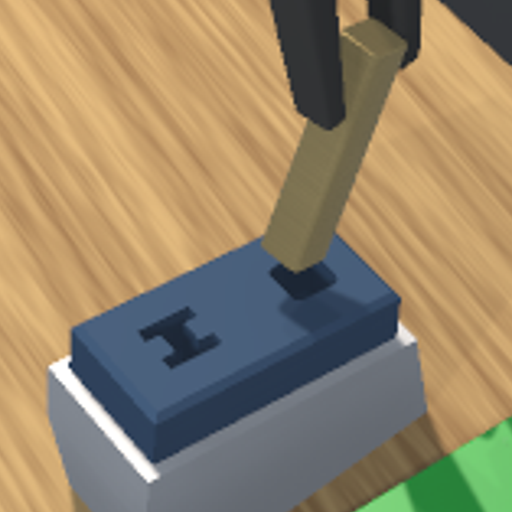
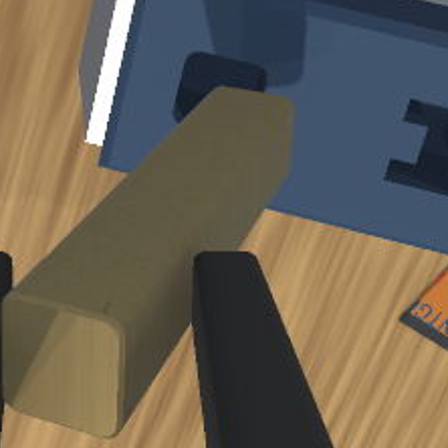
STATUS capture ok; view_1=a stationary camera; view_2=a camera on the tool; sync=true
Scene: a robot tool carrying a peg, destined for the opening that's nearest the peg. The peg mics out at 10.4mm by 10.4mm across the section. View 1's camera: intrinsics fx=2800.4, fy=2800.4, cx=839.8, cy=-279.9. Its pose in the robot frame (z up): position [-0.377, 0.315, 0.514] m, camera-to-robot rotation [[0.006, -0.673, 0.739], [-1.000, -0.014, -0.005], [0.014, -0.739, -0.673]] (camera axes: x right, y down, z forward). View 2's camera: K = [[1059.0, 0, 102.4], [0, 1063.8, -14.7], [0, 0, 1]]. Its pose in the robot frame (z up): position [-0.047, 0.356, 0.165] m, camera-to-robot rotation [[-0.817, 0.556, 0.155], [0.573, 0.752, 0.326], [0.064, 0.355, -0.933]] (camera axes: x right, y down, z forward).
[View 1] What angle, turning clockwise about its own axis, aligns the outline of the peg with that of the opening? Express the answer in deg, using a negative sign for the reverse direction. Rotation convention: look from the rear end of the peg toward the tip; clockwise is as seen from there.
+11.3
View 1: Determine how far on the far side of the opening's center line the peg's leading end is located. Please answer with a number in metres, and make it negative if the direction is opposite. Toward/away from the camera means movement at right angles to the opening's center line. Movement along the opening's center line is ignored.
-0.003
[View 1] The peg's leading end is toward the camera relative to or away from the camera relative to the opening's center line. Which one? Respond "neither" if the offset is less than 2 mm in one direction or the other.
toward
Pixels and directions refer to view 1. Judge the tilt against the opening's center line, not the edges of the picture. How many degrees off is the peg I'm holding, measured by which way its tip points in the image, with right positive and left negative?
-13.3°
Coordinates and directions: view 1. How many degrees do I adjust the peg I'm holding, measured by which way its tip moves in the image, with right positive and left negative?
13.3°
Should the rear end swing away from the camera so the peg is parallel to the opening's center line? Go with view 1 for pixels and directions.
no
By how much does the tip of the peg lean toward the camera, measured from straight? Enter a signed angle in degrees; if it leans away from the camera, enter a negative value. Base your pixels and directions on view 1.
8.8°
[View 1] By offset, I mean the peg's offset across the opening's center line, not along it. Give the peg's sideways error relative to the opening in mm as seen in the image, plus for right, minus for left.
-3 mm
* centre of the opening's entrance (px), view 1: [303, 275]
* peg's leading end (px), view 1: [292, 251]
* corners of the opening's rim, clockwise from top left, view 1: [265, 270], [310, 248], [341, 280], [296, 303]
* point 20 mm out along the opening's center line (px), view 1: [309, 205]
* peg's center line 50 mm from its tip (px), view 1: [369, 51]
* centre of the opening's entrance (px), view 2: [219, 96]
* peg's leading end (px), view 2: [250, 130]
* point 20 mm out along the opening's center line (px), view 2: [212, 169]
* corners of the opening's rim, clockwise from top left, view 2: [188, 48], [271, 68], [250, 143], [169, 122]
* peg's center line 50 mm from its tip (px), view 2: [78, 344]
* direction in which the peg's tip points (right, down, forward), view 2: [0.40, -0.21, 0.89]
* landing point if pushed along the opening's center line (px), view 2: [251, 96]
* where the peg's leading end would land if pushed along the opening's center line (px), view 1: [289, 287]
